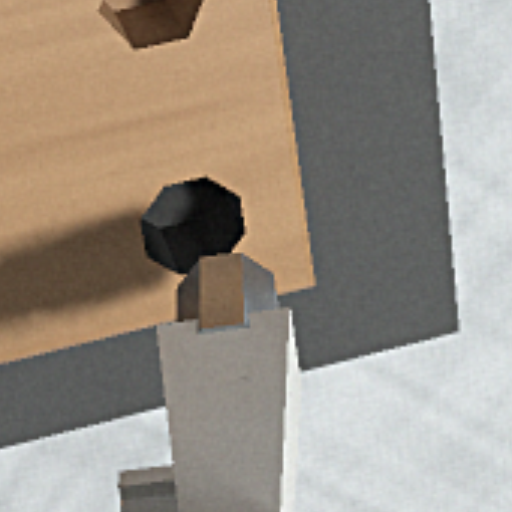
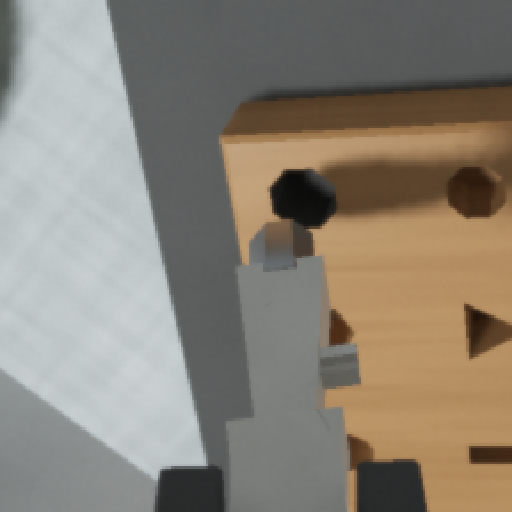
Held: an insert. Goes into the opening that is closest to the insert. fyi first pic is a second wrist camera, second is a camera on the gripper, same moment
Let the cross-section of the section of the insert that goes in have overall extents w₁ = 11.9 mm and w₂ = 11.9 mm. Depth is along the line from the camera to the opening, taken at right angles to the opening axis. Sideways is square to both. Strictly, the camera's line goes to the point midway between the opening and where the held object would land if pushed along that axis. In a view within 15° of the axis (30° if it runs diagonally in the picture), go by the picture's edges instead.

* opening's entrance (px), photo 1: (193, 226)
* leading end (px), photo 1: (228, 294)
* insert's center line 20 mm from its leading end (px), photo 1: (230, 382)
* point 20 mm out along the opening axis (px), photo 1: (227, 298)
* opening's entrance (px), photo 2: (303, 199)
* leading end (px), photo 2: (282, 246)
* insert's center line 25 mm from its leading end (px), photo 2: (285, 319)
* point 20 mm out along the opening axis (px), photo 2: (283, 247)
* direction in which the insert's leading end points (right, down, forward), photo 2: [-0.02, -0.46, 0.89]
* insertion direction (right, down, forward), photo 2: [0.20, -0.46, 0.87]
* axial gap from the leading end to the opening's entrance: 19 mm
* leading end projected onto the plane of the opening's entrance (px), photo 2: (302, 200)
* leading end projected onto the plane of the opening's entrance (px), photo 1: (194, 225)
